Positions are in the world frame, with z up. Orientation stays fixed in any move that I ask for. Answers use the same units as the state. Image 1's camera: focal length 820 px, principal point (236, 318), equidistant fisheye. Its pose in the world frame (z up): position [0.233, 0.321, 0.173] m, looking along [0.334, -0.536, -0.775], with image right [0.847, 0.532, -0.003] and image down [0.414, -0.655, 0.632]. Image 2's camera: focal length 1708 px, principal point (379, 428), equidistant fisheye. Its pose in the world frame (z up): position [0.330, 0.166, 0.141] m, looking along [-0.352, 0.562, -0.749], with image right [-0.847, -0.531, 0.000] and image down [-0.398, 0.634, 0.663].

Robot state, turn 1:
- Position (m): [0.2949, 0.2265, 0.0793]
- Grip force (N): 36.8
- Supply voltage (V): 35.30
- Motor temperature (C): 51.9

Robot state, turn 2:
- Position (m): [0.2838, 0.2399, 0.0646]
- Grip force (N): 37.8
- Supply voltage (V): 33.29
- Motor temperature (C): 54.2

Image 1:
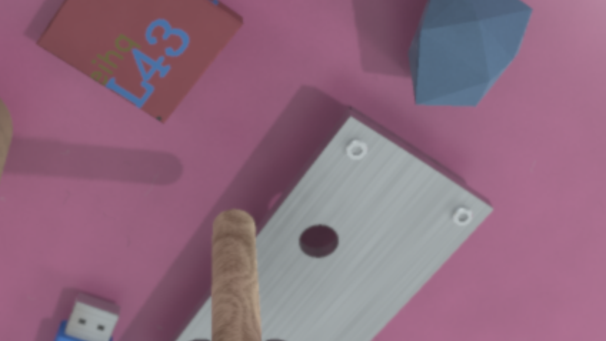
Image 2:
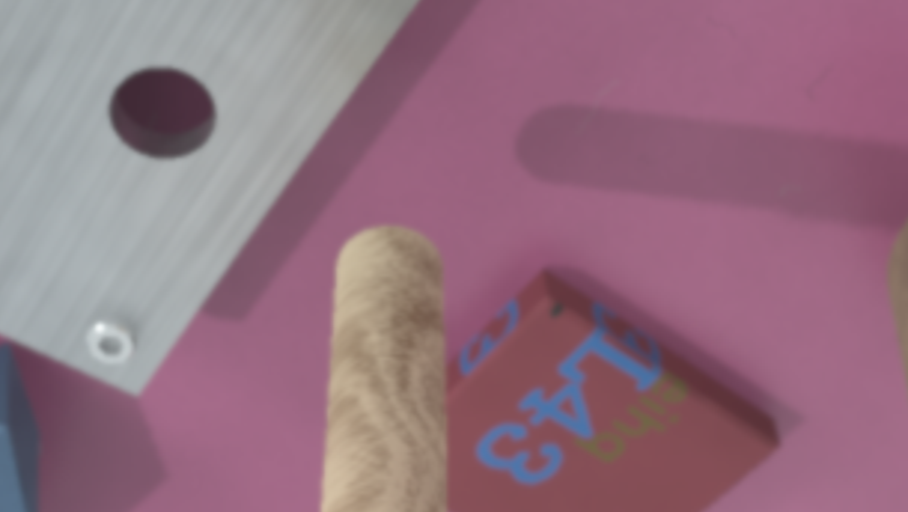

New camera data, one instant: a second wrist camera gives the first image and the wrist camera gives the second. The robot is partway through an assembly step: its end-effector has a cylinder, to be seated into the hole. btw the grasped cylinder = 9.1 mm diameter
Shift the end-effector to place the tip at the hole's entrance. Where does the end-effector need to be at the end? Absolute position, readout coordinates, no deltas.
[0.3059, 0.2420, 0.0557]
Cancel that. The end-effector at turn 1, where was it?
[0.2949, 0.2265, 0.0793]
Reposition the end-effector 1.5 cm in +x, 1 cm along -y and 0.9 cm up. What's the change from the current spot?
[0.0150, -0.0100, 0.0090]
